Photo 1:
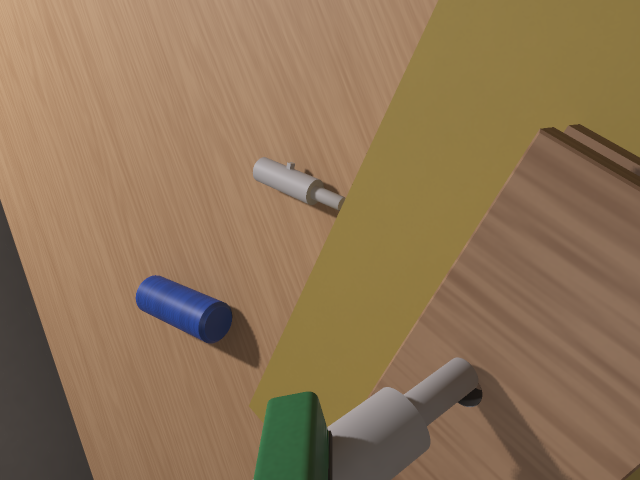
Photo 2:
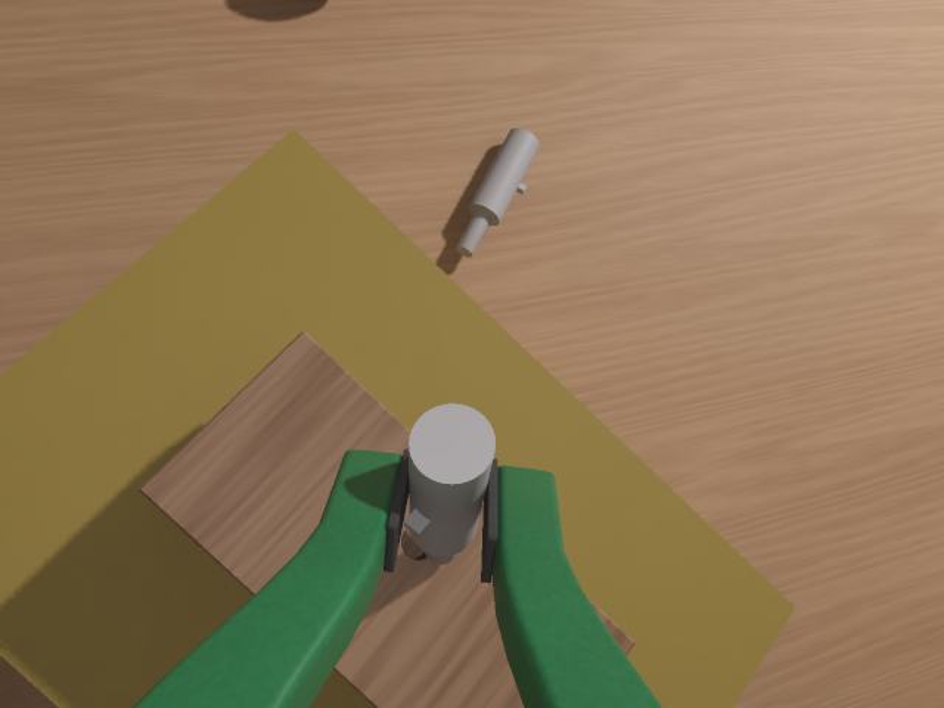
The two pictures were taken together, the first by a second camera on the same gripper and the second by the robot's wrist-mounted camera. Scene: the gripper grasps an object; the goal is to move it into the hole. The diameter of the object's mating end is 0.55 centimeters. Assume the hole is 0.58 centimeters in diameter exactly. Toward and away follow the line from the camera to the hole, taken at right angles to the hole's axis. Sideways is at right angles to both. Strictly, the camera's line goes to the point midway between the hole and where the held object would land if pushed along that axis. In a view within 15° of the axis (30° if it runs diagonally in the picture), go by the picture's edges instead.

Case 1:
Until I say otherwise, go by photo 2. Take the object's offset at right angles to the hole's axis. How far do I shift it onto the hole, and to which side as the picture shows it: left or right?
3 mm to the left
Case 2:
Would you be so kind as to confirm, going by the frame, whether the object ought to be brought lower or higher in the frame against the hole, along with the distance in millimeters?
Higher, 1 mm
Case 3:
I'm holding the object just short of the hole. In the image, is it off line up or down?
down
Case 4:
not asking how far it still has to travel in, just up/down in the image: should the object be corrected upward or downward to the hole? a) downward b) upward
b
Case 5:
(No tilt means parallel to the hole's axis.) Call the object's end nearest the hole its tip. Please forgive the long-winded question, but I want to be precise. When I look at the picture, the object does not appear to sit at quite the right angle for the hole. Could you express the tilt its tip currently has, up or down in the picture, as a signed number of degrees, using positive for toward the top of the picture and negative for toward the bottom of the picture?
-17.8°
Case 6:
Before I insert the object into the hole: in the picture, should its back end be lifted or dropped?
Dropped
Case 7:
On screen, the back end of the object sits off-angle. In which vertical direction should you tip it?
Down
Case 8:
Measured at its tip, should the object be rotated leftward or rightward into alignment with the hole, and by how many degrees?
Leftward, 10.6°
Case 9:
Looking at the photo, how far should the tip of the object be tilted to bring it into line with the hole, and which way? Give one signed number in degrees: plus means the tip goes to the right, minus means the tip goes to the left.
-10.6°
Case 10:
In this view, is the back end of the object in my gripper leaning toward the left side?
Yes
